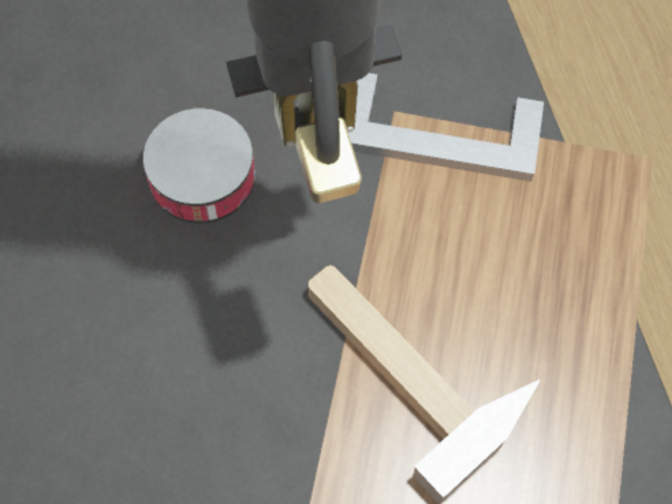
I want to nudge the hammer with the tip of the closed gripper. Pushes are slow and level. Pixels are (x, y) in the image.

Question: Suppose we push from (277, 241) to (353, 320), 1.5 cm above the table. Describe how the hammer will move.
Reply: It slides along with almost no turn.
